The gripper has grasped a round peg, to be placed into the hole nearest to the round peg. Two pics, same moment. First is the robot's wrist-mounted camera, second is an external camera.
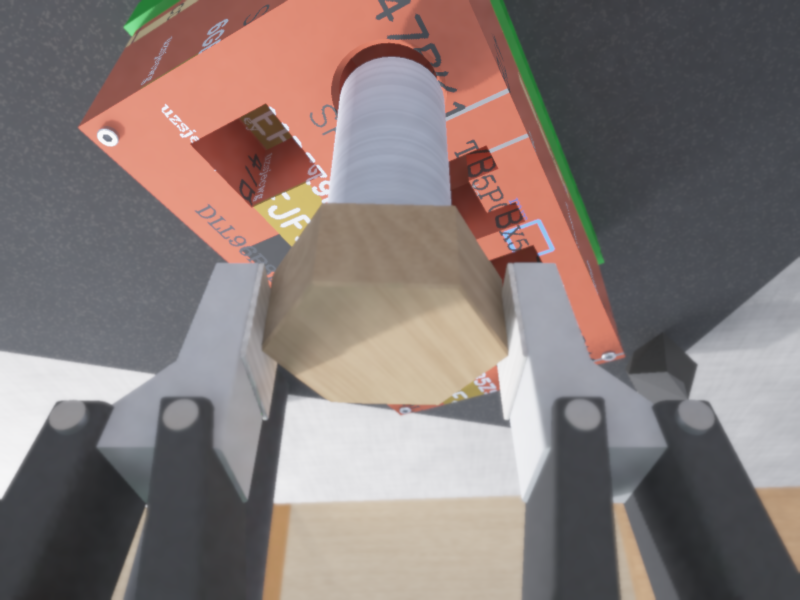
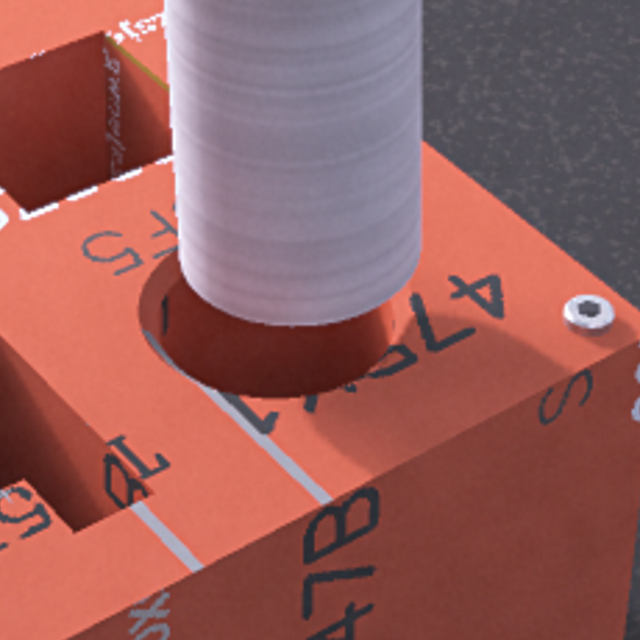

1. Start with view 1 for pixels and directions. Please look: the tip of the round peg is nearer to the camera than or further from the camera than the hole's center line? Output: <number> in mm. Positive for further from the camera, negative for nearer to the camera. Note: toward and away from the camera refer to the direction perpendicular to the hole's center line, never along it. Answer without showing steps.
-2
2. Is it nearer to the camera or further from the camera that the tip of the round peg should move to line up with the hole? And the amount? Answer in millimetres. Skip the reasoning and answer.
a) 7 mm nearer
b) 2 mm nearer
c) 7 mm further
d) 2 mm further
d
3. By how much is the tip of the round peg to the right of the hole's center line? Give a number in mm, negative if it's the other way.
1
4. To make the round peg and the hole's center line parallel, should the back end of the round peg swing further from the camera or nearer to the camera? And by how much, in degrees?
Nearer, 2.2°
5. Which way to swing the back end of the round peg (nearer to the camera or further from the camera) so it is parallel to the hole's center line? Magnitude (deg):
Nearer, 2.2°
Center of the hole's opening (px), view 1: (389,95)
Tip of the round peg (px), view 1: (392,105)
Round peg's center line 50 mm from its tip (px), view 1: (387,263)
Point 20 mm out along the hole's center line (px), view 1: (388,143)
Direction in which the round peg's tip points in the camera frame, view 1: [0.01, -0.79, 0.61]
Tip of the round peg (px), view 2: (300,248)
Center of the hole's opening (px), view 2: (276,306)
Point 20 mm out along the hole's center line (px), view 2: (278,155)
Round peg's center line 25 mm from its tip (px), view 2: (295,50)
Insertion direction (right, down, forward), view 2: [-0.08, 0.83, 0.55]
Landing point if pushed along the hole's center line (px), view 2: (299,309)
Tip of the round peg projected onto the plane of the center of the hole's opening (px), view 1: (392,86)
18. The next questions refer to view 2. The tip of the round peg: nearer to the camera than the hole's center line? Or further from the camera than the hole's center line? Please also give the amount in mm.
Nearer, 1 mm
